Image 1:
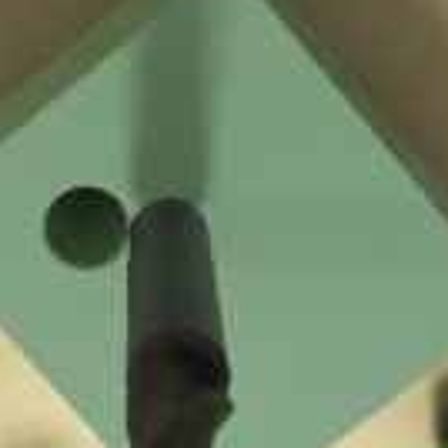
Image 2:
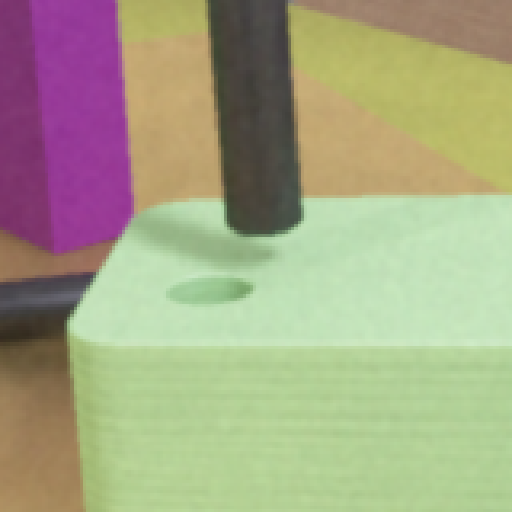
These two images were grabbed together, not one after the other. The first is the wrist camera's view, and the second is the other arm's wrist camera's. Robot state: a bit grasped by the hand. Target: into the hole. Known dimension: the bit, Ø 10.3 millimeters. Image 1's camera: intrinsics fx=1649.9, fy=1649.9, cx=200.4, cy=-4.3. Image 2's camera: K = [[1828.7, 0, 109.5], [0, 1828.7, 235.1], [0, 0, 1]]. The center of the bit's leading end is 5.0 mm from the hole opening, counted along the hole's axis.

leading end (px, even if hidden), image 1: [168, 234]
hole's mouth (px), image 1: [86, 227]
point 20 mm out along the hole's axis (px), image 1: [78, 281]
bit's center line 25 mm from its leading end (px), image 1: [172, 295]
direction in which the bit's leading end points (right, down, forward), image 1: [-0.04, -0.13, 0.99]
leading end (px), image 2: [265, 228]
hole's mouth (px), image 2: [209, 288]
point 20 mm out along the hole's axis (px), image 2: [198, 137]
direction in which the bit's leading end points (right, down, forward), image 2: [0.10, 0.96, 0.26]
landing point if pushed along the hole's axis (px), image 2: [267, 264]
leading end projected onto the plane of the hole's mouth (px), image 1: [168, 222]

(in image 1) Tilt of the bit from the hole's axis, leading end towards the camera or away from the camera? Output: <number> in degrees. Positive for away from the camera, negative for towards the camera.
3

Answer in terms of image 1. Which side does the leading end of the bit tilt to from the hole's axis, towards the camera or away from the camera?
away

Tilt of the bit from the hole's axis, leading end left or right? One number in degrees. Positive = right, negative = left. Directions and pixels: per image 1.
-1

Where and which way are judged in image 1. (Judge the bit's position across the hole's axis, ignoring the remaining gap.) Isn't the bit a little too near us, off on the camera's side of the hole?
Yes

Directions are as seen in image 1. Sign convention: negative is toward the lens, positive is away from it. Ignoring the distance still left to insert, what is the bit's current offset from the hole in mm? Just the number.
-1.6

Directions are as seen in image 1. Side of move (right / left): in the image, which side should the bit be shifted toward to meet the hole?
Left

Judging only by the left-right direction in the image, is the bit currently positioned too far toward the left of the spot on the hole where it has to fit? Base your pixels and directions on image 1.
No
